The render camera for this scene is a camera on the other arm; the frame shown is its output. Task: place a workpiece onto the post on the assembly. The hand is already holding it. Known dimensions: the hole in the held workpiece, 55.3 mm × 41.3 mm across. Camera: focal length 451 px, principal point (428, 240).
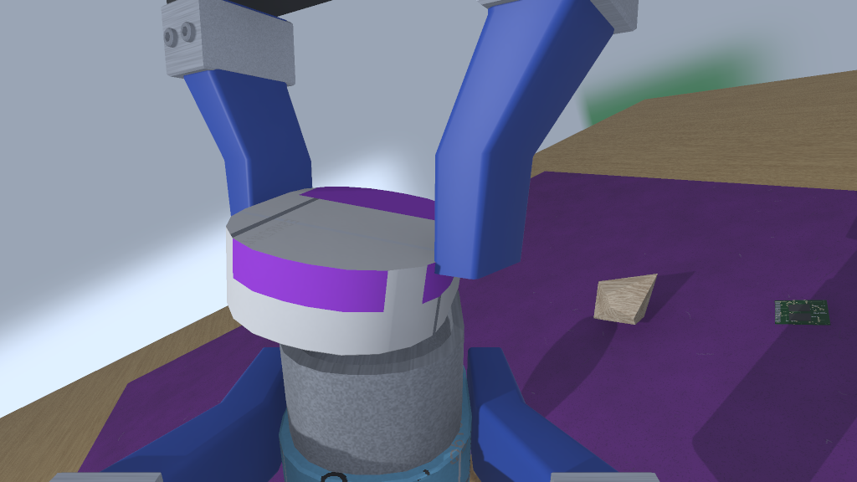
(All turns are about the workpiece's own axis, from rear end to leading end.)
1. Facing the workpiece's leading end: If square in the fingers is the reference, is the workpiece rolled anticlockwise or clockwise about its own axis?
Clockwise
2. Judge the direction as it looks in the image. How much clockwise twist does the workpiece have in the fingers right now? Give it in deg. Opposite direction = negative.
-21.6
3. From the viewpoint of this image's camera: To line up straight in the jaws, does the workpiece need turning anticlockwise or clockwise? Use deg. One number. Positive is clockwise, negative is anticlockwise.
21.6
